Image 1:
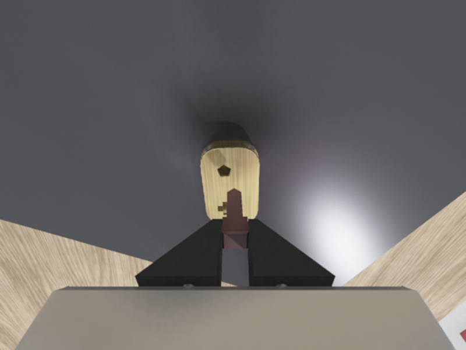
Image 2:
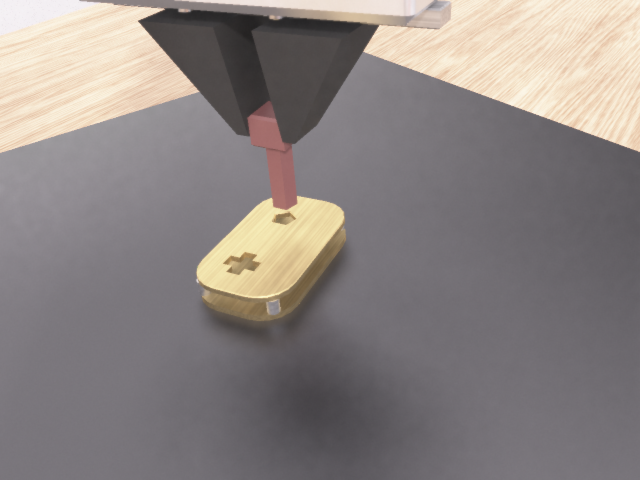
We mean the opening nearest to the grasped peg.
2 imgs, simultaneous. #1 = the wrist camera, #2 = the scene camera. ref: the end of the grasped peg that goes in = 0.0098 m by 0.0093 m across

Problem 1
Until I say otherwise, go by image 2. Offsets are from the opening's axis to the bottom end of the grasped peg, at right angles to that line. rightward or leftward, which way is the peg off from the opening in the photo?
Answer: rightward
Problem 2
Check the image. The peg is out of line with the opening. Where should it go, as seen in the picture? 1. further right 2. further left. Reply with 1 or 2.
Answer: 2
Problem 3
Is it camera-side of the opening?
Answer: Yes.
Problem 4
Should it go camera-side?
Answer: No.
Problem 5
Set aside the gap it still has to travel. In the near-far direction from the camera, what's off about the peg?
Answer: It's too near the camera.
